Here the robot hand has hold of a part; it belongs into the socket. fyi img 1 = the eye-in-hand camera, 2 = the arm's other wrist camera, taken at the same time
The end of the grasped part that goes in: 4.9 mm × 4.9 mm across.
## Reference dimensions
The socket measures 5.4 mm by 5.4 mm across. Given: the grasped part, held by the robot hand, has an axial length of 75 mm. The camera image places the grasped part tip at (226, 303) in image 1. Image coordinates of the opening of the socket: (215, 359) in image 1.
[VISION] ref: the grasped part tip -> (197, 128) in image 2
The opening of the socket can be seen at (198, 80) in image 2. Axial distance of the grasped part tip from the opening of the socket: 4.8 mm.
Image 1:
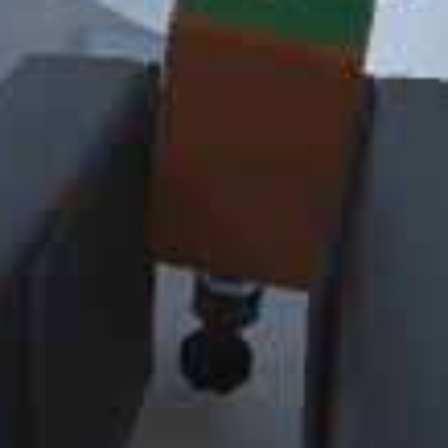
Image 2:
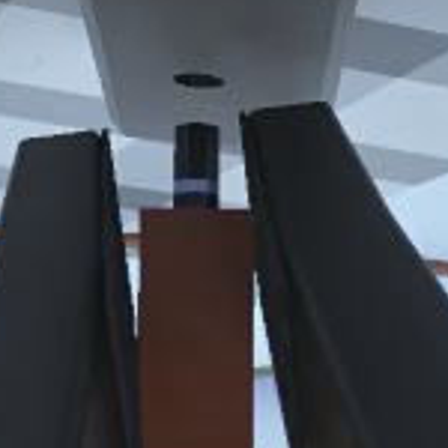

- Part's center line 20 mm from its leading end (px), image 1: (250, 160)
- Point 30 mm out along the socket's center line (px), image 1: (285, 152)
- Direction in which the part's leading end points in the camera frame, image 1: [-0.14, 0.58, 0.81]
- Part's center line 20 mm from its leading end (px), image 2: (195, 312)
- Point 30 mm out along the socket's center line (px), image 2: (174, 359)
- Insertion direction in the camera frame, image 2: [0.09, -0.96, 0.27]
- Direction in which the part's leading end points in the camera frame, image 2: [0.02, -0.96, 0.28]
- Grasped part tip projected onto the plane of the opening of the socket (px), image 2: (200, 86)
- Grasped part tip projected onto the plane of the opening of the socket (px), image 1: (217, 333)
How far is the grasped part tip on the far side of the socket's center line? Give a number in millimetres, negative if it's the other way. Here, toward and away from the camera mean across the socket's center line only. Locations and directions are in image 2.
2.1
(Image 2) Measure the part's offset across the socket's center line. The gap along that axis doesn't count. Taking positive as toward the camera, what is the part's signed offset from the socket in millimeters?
-2.1 mm
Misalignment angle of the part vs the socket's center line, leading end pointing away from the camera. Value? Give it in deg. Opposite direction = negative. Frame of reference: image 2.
0
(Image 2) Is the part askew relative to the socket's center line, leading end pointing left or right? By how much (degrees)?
4 degrees left
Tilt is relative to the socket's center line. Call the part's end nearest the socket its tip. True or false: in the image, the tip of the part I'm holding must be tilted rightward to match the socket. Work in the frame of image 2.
True
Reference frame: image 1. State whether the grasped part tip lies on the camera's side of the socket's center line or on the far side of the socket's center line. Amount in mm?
2.1 mm to the far side
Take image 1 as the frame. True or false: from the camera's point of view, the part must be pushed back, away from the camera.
False
